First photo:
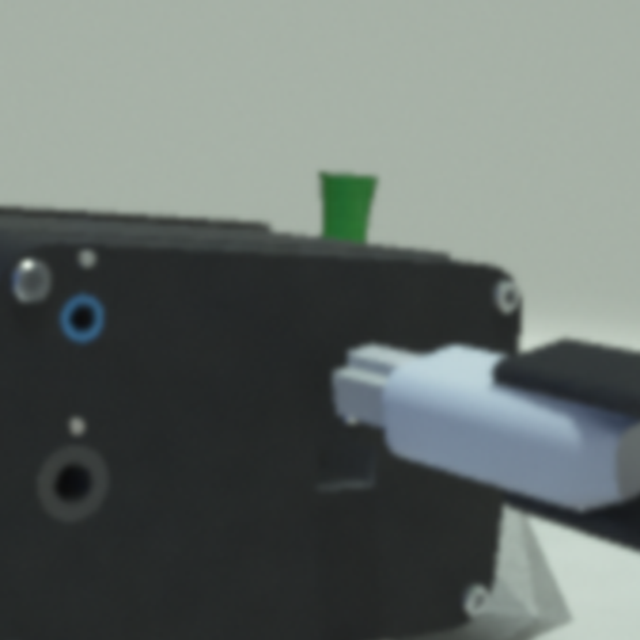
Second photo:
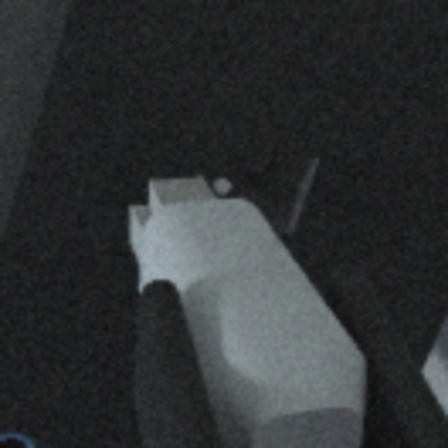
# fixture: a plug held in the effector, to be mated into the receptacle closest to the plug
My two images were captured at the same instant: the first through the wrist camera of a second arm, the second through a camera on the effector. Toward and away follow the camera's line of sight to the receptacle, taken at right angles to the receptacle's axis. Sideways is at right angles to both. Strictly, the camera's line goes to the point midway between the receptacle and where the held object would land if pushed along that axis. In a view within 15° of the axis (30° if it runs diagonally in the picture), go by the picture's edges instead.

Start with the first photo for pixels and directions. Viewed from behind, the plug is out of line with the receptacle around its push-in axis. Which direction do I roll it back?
Clockwise
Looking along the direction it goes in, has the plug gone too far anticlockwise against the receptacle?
Yes
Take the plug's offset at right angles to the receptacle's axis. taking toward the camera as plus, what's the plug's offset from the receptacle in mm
+7.3 mm
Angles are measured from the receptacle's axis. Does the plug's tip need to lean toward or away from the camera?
It needs to lean away from the camera.
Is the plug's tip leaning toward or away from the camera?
It's leaning toward the camera.
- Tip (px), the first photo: [362, 382]
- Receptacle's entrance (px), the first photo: [347, 467]
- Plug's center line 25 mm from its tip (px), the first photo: [476, 412]
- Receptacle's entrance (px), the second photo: [282, 194]
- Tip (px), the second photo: [174, 219]
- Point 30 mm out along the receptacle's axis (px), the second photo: [350, 306]
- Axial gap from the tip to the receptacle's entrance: 6.2 mm
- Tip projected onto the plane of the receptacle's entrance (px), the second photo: [166, 198]
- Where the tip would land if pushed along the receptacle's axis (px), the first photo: [339, 376]
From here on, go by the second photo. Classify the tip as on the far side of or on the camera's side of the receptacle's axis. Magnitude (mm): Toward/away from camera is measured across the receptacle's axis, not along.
7.2 mm to the camera's side
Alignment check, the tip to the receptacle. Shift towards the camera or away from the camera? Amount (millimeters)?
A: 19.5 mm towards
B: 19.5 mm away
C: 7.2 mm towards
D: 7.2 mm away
D
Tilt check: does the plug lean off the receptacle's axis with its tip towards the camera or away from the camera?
Away
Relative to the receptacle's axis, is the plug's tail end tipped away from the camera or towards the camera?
Towards
